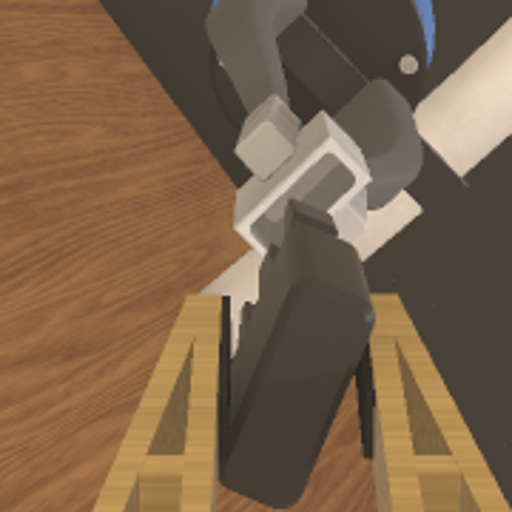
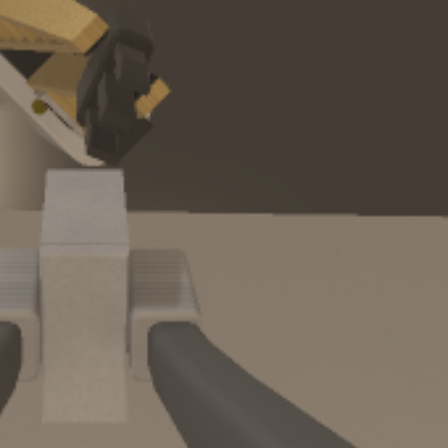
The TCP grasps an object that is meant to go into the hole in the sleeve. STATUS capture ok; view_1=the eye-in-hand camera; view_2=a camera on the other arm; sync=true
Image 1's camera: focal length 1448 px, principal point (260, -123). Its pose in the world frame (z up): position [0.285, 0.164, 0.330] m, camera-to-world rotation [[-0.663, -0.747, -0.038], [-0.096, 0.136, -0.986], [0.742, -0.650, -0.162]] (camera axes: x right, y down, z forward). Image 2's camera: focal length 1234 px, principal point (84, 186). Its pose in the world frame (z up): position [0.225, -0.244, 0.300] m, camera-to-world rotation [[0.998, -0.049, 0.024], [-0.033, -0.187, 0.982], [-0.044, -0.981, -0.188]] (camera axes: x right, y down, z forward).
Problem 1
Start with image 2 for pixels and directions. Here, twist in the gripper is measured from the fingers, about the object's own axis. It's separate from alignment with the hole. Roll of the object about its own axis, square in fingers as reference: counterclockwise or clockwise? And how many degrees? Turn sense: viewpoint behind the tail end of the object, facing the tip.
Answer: 23 deg clockwise
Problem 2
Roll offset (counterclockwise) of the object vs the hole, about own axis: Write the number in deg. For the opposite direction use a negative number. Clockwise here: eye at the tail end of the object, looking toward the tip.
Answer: 23
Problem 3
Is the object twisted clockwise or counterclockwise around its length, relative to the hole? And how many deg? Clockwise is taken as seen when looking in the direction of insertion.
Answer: 23 deg counterclockwise
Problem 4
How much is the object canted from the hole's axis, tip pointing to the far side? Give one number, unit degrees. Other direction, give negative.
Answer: 0
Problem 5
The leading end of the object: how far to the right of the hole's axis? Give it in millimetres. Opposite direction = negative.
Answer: 6
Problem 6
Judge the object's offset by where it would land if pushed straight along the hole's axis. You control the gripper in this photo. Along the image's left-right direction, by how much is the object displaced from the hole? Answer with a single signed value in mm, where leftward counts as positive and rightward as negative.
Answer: -6 mm
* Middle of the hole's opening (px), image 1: (302, 204)
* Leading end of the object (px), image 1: (286, 264)
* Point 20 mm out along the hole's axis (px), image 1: (306, 232)
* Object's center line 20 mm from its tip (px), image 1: (289, 308)
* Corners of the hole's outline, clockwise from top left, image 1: (246, 228), (329, 148), (359, 180), (275, 260)
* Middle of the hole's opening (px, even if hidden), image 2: (84, 244)
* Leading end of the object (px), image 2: (118, 121)
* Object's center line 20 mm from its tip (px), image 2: (115, 91)
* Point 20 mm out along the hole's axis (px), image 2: (84, 194)
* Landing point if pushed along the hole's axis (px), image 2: (128, 240)
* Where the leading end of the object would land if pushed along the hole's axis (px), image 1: (280, 176)
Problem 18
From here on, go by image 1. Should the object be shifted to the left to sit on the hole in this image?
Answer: No
